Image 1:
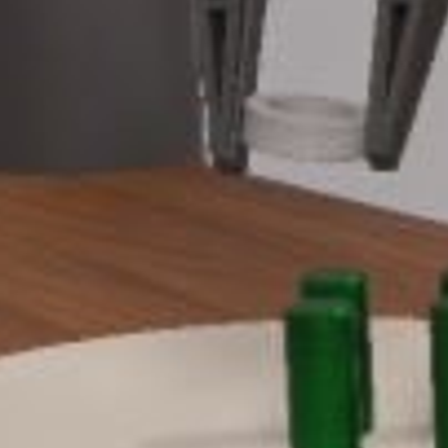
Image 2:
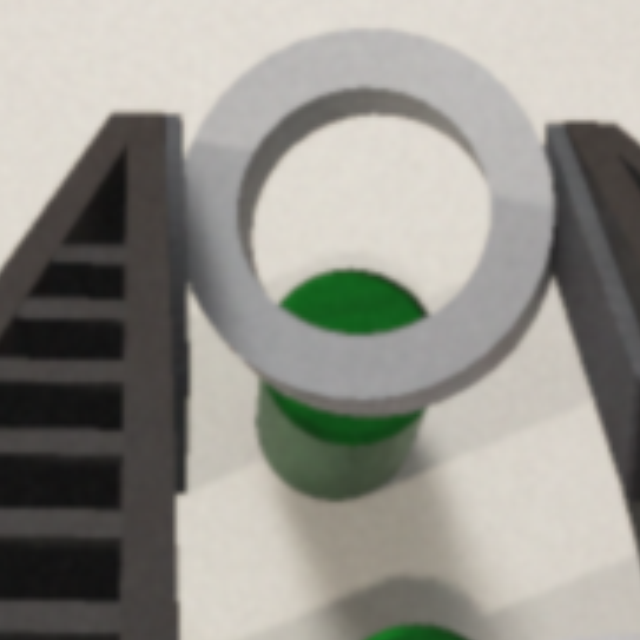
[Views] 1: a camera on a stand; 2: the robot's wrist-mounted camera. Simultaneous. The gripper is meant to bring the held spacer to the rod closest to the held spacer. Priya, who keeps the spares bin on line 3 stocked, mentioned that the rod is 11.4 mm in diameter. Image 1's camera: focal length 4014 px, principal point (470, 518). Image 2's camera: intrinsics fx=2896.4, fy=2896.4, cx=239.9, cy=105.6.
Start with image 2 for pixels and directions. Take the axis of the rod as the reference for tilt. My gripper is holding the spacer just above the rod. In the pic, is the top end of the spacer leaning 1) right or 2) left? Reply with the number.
2

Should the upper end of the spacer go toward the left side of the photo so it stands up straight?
No

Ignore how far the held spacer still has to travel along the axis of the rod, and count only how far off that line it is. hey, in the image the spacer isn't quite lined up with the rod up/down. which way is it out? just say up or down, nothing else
up

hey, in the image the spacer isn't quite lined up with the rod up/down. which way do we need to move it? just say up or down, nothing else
down

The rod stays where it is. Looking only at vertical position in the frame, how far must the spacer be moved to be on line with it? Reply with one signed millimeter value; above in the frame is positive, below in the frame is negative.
-1.8 mm
